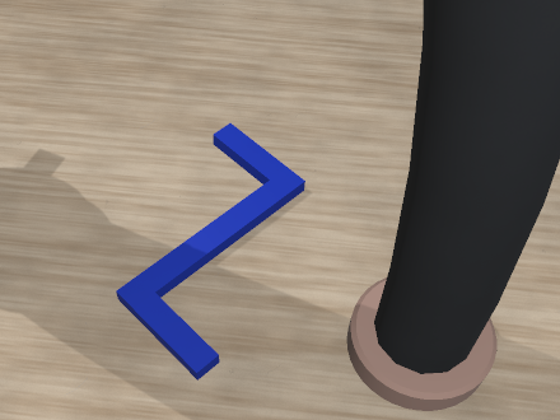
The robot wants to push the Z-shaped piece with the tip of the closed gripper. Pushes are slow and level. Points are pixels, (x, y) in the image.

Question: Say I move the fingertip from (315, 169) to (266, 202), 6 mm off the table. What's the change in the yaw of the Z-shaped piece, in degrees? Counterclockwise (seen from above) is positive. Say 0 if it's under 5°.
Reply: 0
